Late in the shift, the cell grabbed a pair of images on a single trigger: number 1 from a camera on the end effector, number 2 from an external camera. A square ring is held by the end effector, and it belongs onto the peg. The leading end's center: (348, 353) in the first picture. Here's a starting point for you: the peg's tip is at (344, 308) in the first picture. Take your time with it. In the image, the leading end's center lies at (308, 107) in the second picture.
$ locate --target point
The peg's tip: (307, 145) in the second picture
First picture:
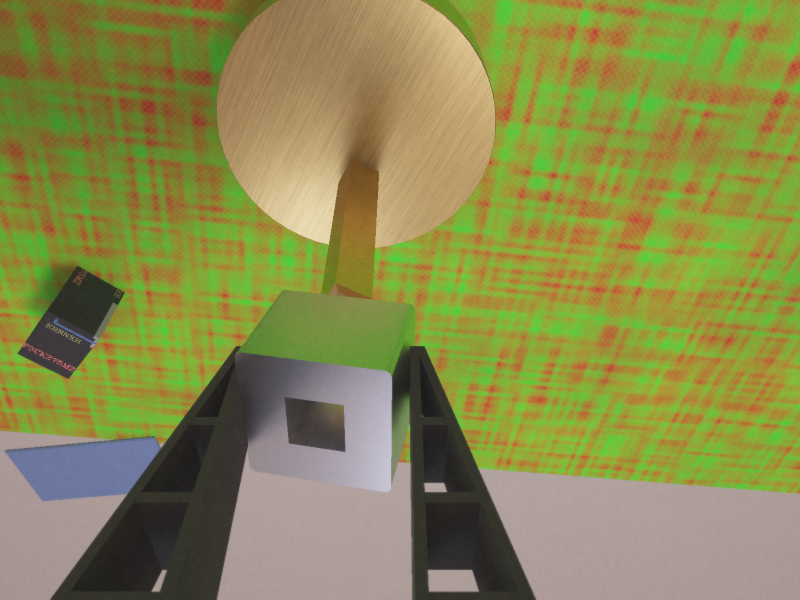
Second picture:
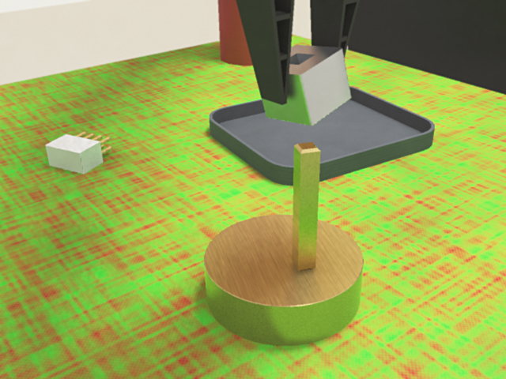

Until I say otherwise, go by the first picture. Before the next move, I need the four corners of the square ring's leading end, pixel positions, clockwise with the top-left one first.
(280, 288), (416, 303), (412, 414), (289, 397)
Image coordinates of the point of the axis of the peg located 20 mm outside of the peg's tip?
(338, 371)
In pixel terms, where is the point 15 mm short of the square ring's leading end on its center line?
(327, 400)
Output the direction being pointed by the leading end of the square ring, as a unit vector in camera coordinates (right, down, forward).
[0.20, -0.49, 0.85]
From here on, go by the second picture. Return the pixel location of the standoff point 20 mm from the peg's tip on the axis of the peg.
(308, 101)
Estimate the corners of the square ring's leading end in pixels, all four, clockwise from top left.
(265, 117), (305, 91), (352, 97), (312, 126)
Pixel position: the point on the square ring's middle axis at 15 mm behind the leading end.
(301, 74)
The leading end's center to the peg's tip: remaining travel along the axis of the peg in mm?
17 mm
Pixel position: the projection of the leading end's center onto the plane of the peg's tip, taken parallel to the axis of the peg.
(307, 143)
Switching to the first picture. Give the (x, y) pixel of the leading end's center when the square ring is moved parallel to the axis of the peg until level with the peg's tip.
(353, 302)
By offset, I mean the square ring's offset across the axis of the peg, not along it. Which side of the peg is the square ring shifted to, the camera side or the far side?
The camera side, 2 mm.
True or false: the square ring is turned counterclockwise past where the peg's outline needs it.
True
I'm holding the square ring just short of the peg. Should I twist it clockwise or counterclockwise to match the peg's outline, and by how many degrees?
Clockwise, 28.8 degrees.
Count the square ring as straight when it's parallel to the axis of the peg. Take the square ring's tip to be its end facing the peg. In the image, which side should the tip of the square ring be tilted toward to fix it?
Left
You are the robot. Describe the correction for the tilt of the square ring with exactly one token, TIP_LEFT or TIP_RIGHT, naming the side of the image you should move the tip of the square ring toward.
TIP_LEFT
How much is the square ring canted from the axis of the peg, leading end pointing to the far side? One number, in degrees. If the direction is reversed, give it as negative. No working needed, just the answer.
+6.3
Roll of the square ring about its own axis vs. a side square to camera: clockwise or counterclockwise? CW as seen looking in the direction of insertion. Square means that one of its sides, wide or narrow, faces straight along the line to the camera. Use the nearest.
counterclockwise
